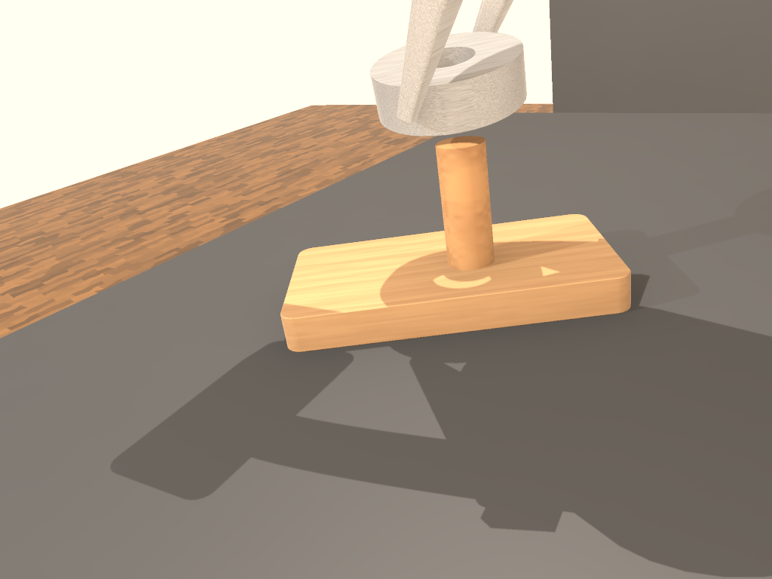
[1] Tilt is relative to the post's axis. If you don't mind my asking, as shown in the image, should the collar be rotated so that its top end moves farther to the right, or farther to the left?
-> Its top end should move 2° farther to the right.

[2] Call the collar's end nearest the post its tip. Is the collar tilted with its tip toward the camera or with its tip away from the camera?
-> It's tilted 11° with its tip away from the camera.

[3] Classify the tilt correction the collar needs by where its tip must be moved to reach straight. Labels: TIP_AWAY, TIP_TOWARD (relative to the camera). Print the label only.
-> TIP_TOWARD

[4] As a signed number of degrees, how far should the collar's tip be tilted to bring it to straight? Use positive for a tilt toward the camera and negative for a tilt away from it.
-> +11°

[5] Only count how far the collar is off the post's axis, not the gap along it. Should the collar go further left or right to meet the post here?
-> right

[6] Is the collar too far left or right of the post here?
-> left
